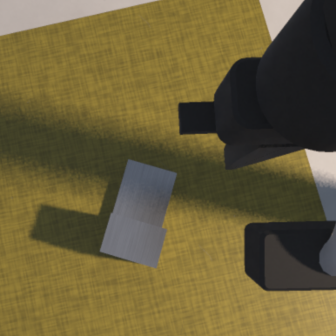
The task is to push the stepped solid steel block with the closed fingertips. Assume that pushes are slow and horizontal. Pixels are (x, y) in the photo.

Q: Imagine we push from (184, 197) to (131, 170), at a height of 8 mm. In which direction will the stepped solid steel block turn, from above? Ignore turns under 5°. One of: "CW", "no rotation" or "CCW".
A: CCW
